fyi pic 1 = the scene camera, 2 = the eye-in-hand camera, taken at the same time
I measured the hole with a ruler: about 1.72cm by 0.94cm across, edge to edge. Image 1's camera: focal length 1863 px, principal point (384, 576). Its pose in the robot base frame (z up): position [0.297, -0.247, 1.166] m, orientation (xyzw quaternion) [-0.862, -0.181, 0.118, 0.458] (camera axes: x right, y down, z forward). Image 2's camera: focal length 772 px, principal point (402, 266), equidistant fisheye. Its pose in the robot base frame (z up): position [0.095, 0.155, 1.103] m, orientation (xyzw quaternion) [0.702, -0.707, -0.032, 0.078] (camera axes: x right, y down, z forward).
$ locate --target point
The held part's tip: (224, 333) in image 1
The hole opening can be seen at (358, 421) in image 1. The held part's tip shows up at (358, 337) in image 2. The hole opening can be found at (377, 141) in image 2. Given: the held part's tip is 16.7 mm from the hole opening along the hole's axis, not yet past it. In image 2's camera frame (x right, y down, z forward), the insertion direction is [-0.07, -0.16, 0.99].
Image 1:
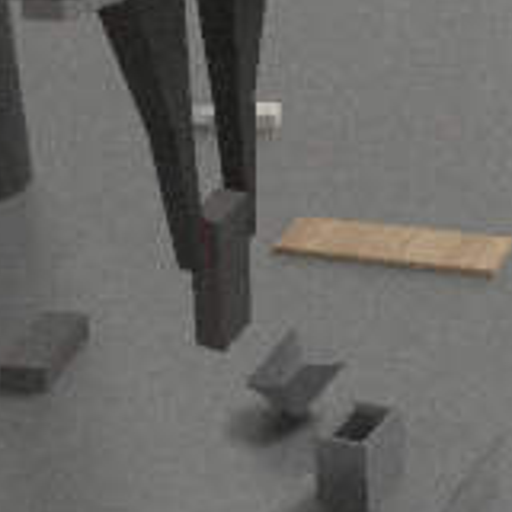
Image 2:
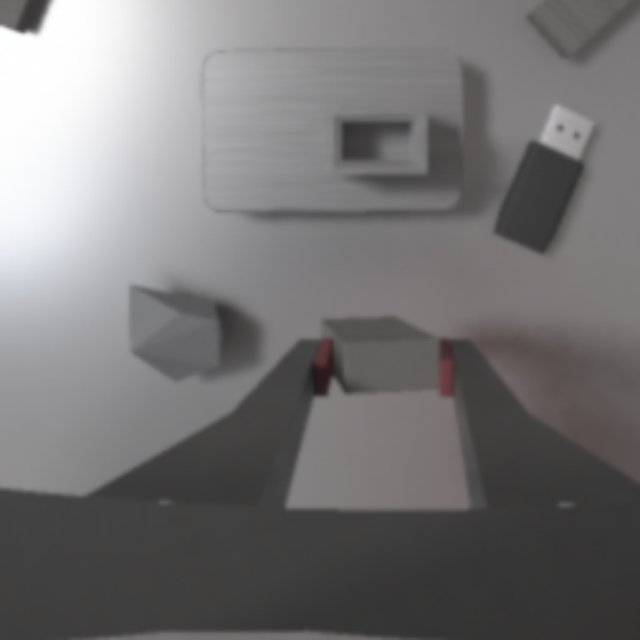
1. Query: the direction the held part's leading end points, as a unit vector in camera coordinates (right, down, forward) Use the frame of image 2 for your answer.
[-0.20, -0.03, 0.98]
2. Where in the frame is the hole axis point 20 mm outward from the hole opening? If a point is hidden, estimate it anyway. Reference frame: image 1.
(354, 355)
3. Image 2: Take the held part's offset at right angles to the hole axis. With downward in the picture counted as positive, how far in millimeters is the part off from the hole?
+42.6 mm
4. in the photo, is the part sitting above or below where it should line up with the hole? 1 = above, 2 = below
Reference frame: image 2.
2
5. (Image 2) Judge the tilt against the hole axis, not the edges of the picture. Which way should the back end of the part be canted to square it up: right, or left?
It should be canted left.
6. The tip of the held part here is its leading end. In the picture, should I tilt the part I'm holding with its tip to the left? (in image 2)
No
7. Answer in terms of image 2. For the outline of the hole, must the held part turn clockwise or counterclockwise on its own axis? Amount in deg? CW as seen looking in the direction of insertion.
0°
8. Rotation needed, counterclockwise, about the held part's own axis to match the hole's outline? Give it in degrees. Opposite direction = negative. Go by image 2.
0
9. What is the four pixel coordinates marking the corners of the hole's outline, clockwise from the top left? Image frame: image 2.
(340, 121), (414, 120), (414, 160), (341, 161)
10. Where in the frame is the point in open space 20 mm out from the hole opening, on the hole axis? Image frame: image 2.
(381, 140)
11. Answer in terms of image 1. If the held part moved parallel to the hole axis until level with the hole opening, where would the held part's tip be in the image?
(229, 387)
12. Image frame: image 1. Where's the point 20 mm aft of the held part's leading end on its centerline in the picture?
(221, 273)
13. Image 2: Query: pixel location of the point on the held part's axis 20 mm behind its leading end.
(372, 349)
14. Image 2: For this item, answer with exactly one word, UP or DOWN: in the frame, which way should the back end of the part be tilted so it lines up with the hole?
DOWN
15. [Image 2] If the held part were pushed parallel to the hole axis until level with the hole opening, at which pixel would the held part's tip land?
(357, 319)
